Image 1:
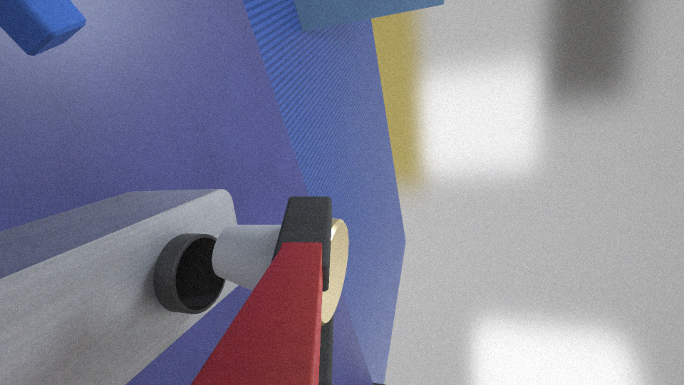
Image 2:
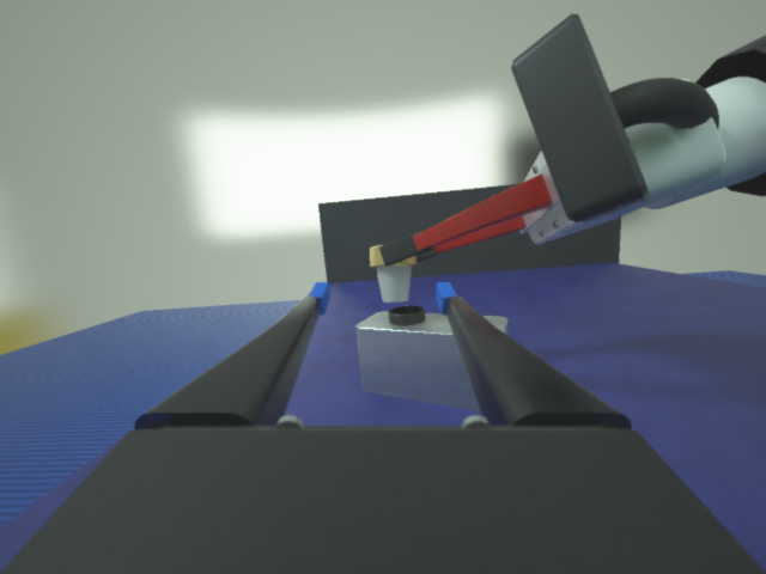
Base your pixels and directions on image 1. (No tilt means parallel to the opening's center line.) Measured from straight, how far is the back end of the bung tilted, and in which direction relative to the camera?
6.9°, away from the camera
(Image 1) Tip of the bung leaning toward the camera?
Yes
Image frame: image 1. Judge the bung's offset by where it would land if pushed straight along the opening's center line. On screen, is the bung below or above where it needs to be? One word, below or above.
above
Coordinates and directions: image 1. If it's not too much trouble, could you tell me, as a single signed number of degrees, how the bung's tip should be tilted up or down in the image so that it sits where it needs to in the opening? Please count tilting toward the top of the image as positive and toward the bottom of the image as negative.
-7.4°
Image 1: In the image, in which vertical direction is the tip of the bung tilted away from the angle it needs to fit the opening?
Up
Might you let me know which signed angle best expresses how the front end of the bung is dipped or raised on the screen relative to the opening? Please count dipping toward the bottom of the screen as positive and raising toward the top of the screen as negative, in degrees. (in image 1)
-7.4°
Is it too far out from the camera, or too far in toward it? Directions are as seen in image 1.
Too far out from the camera, 2 mm.
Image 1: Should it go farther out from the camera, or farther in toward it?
Farther in toward the camera, 2 mm.
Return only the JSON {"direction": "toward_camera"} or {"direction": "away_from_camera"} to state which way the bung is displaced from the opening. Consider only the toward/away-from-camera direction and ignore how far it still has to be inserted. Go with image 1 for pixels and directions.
{"direction": "away_from_camera"}
